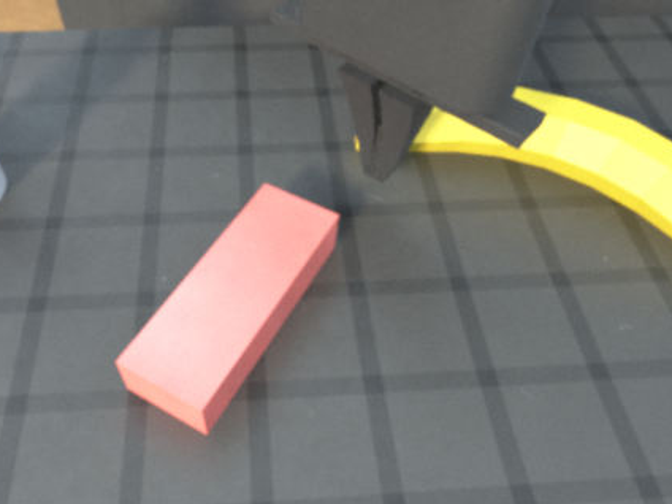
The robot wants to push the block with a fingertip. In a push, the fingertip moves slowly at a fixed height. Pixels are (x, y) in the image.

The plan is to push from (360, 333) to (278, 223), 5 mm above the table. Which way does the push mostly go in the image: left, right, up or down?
up

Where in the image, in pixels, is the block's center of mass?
(238, 297)

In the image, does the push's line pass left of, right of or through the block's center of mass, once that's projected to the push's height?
Right of it

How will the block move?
It slides, and turns counterclockwise by about 30° (seen from above).
